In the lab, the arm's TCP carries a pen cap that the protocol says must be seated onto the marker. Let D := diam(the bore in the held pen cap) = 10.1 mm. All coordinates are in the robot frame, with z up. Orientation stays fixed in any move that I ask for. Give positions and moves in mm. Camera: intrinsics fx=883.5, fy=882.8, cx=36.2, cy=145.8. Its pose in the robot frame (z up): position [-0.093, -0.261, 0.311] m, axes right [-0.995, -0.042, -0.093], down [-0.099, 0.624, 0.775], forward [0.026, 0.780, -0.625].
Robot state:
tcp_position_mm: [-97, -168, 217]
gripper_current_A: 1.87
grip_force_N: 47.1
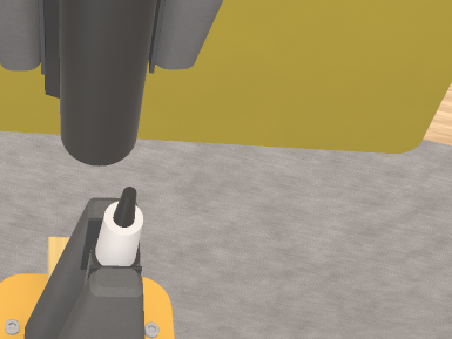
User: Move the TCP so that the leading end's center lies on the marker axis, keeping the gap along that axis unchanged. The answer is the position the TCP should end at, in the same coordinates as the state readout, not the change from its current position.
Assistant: [-105, -168, 211]
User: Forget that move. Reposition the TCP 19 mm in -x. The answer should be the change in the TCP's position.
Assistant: [-19, 0, 0]
